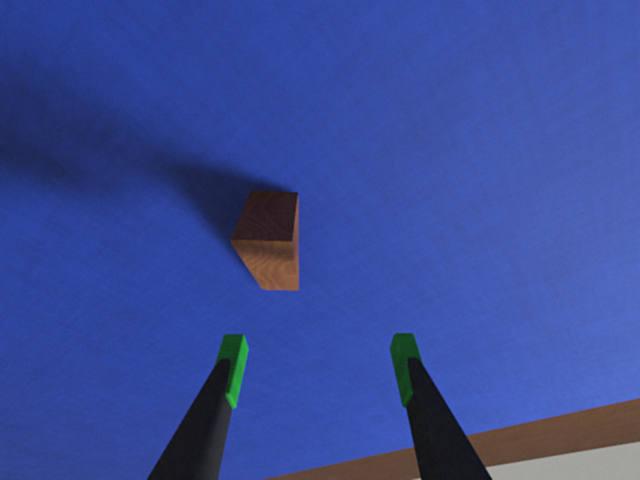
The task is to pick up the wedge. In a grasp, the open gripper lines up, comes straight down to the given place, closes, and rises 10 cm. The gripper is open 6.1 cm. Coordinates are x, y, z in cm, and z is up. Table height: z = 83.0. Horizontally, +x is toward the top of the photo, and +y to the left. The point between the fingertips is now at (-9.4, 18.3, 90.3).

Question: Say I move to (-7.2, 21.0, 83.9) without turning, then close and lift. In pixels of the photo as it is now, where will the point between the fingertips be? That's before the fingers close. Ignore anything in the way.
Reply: (270, 215)

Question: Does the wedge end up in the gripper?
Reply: Yes.

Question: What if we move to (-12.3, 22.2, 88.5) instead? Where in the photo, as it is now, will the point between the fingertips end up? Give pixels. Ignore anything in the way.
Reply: (246, 341)

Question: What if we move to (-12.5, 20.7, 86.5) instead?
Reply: (278, 313)
